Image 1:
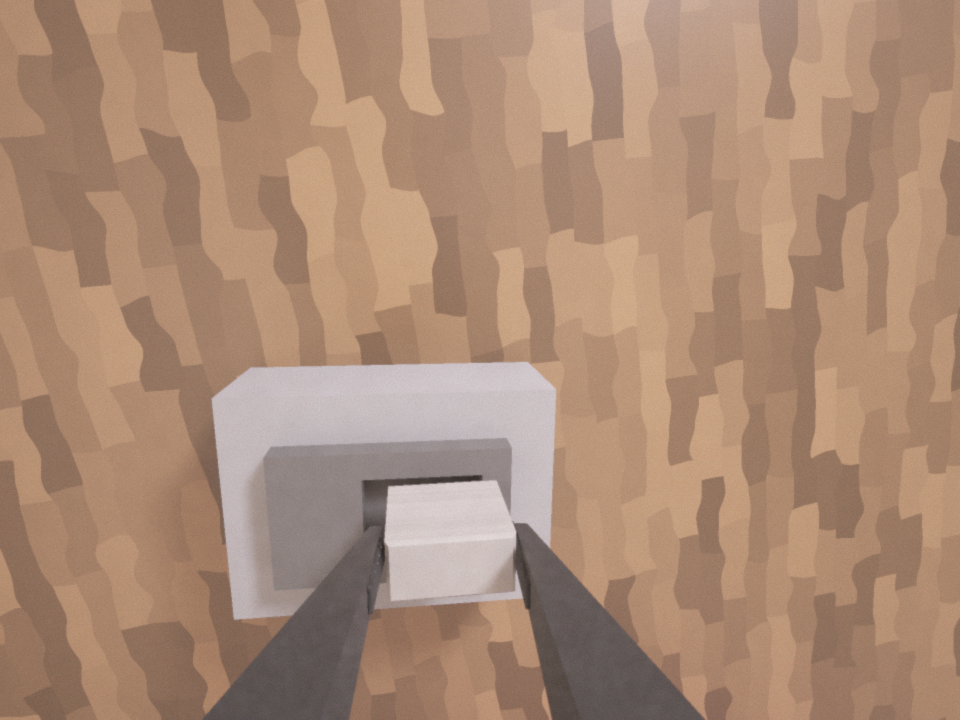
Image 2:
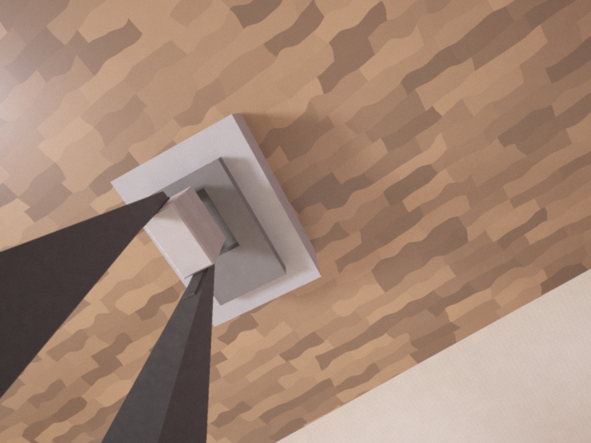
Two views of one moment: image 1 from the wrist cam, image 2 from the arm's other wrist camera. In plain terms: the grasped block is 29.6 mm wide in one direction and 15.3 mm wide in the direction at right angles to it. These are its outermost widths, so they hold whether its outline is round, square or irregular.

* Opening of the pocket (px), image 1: [423, 509]
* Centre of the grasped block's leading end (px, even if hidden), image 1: [443, 507]
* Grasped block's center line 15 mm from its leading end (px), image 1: [447, 535]
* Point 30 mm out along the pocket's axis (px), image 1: [427, 571]
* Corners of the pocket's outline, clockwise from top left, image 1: [361, 480], [482, 474], [481, 536], [363, 543]
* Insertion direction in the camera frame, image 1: [-0.12, -0.21, 0.97]
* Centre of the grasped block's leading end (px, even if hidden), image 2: [196, 219]
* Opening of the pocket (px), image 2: [205, 226]
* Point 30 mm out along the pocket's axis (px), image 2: [189, 251]
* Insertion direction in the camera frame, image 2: [-0.03, -0.33, 0.94]
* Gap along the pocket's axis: 2.1 mm
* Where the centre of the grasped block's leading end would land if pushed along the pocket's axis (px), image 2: [197, 217]
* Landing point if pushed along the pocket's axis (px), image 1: [442, 504]

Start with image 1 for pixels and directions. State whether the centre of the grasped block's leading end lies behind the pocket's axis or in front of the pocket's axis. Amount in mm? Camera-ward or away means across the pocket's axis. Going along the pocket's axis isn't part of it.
In front, 0.8 mm

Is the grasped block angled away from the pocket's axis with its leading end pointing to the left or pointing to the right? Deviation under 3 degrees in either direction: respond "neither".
neither

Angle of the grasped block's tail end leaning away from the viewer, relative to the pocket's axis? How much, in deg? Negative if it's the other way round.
0

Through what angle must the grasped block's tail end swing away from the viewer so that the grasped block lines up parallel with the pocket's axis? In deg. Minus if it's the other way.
0

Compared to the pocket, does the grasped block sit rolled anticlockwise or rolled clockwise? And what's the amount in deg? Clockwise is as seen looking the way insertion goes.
Anticlockwise, 1 degree

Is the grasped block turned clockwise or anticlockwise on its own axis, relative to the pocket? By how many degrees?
Anticlockwise, 1 degree

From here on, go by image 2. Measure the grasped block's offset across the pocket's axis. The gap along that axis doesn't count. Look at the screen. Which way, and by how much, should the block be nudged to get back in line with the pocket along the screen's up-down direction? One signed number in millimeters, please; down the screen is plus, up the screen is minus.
+4.3 mm
